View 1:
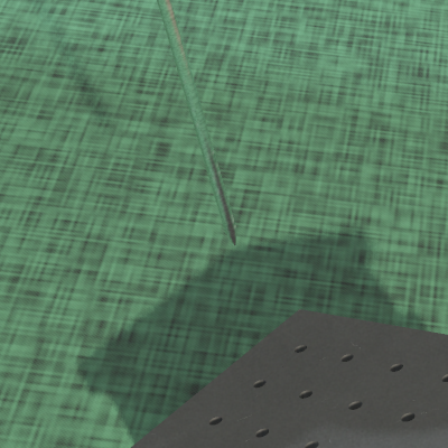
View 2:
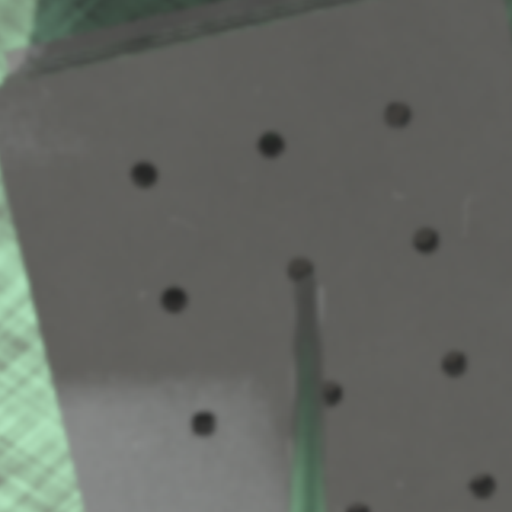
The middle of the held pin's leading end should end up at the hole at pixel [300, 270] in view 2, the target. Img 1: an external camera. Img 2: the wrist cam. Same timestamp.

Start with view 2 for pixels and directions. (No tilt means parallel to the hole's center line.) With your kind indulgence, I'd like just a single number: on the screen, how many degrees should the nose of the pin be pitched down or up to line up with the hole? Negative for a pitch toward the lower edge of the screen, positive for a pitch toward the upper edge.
-12°
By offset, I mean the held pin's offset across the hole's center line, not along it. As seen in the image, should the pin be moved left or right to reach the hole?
Right
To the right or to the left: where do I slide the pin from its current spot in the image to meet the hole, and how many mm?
To the right, 0.6 mm
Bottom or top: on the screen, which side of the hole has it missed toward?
top
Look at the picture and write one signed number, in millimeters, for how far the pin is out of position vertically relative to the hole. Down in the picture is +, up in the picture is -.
-5.7 mm
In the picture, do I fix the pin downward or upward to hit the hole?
Fix it downward in the picture.
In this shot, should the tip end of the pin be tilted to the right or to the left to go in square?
It should be tilted to the left.
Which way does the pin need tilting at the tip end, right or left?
Left
